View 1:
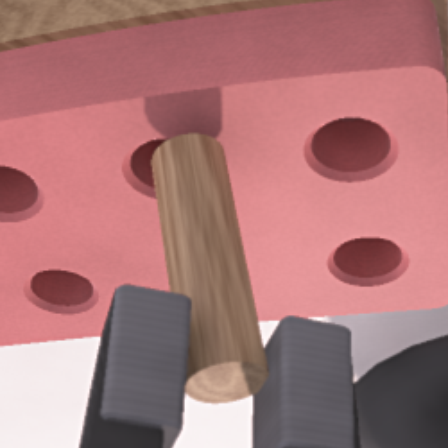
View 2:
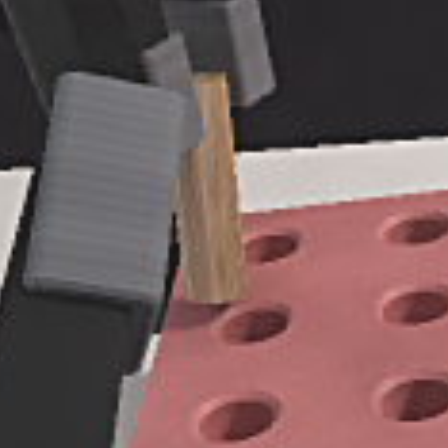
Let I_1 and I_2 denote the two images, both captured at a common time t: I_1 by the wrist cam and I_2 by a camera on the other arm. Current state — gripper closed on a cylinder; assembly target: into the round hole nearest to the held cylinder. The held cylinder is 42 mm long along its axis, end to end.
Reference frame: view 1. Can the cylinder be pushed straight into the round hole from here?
No. Tilt the cylinder's rear end 11° to the left, pivoting on its tip. Shift the cylinder 3.2 mm to the left and 7.9 mm further from the camera. Then push it straight in.

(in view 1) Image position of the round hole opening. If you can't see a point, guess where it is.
(167, 170)

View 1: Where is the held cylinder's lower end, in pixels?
(188, 158)

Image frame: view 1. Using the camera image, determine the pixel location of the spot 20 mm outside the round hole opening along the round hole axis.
(157, 263)

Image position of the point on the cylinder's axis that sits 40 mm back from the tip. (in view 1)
(225, 372)

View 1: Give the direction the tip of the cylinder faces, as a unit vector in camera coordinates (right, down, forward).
[-0.19, -0.89, 0.40]

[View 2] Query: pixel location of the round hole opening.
(252, 322)

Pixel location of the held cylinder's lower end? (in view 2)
(217, 293)

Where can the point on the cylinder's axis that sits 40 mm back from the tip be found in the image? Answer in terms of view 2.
(193, 88)

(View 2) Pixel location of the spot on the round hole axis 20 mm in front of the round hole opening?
(231, 230)

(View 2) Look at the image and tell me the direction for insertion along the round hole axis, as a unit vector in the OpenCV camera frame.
[0.10, 0.84, 0.53]

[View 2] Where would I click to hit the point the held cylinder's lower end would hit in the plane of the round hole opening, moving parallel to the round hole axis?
(221, 311)

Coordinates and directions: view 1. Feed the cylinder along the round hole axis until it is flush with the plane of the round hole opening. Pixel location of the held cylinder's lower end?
(190, 140)

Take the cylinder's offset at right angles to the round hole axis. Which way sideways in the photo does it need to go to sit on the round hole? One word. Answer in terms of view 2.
right

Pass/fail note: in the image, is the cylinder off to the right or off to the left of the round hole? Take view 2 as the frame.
Off to the left
